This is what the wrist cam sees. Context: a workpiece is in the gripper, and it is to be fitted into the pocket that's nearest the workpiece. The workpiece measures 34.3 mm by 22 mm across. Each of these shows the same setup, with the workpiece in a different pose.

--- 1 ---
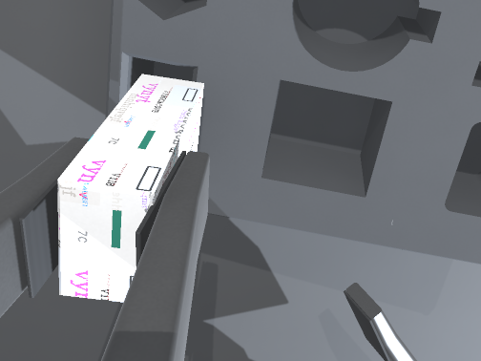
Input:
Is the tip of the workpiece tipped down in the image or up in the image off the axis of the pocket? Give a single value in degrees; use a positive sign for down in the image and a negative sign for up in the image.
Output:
-0.3
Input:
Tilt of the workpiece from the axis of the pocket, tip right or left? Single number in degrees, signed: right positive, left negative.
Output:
-3.3
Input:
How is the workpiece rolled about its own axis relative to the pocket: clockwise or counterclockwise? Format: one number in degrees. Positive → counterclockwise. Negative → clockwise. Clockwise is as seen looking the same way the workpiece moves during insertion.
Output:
1.3
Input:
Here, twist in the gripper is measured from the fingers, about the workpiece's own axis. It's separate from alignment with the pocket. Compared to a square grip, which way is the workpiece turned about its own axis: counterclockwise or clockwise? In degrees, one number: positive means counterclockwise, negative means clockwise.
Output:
-3.7
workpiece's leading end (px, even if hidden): (170, 120)
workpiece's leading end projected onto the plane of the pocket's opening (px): (175, 112)
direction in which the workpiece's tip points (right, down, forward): [-0.02, -0.38, 0.92]

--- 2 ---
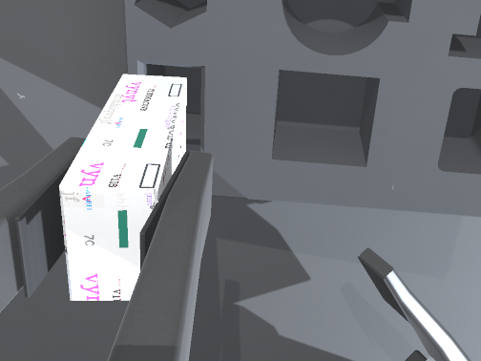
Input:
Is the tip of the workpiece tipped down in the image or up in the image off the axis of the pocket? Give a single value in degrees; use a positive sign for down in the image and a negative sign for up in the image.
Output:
-1.3
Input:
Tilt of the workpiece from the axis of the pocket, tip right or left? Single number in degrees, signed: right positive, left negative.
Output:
-7.1
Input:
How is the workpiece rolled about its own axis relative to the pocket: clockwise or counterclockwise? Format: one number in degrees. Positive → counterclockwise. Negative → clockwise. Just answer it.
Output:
-1.0
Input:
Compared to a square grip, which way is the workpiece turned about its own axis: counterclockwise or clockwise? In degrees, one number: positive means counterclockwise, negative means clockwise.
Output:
-0.1
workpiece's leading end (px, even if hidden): (155, 118)
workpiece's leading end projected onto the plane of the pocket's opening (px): (176, 87)
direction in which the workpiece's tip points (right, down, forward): [-0.11, -0.40, 0.91]
